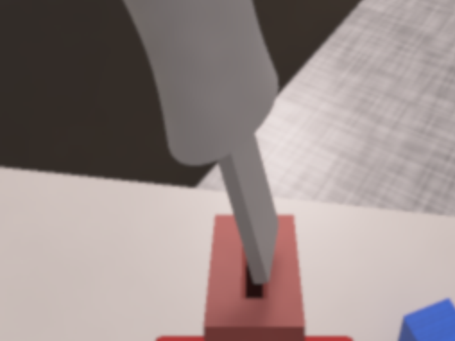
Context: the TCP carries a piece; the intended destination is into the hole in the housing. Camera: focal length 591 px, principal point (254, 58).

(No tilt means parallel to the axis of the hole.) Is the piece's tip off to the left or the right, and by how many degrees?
The right, 13.5°
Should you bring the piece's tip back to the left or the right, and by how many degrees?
The left, 13.5°
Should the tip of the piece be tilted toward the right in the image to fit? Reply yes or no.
no
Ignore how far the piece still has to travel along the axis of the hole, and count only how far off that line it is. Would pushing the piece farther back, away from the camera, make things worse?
No
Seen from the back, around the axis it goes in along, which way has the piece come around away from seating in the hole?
Clockwise
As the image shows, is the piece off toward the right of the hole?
Yes
